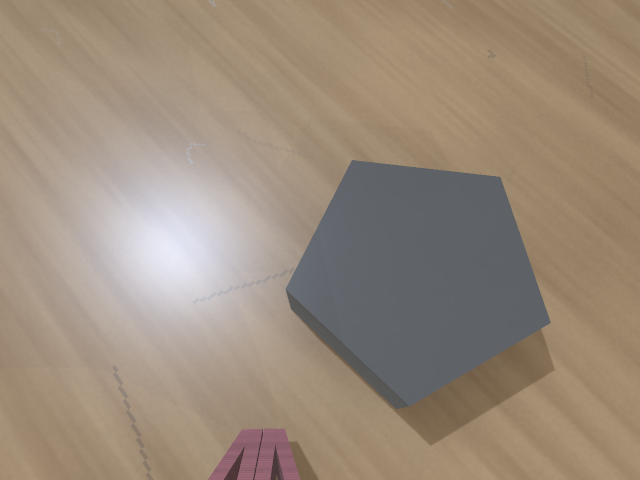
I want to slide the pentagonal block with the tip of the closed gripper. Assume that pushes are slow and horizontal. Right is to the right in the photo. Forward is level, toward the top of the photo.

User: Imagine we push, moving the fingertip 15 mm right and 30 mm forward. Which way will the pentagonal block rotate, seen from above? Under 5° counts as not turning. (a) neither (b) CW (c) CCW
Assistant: b
